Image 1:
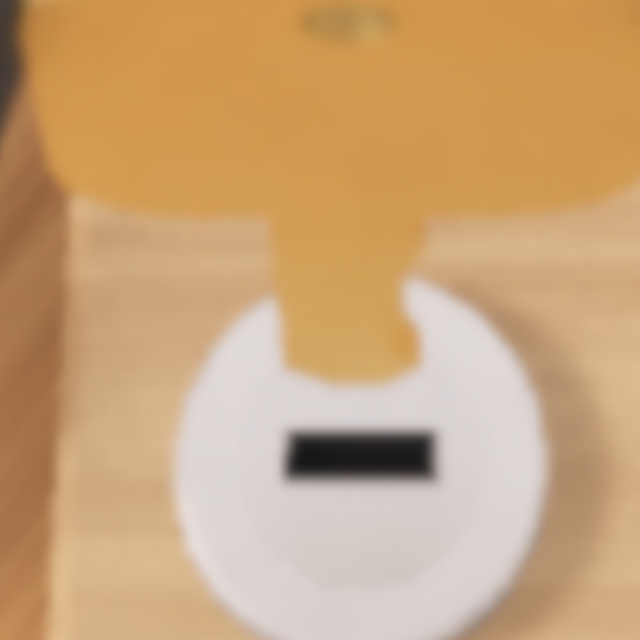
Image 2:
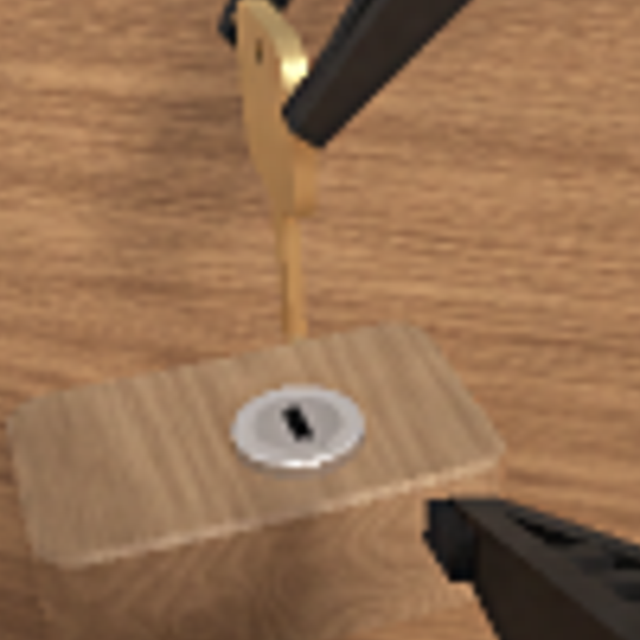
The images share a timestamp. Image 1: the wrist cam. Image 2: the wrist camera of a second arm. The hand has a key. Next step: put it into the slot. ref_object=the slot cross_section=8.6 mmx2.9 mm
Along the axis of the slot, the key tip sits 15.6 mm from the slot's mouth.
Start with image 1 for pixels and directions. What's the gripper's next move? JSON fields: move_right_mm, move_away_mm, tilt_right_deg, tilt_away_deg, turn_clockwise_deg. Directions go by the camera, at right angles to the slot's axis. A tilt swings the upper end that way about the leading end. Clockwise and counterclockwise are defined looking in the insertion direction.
{"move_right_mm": -0.1, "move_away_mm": 0.3, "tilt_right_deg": 0, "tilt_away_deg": 0, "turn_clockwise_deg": 0}
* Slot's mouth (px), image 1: (361, 455)
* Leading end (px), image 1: (360, 366)
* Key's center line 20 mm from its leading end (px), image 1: (355, 222)
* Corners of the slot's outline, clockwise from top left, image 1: (283, 428), (439, 427), (440, 483), (282, 484)
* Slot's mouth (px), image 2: (297, 423)
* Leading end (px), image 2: (293, 339)
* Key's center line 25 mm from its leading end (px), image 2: (281, 191)
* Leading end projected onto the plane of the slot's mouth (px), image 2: (299, 422)
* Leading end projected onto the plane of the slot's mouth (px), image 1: (362, 461)
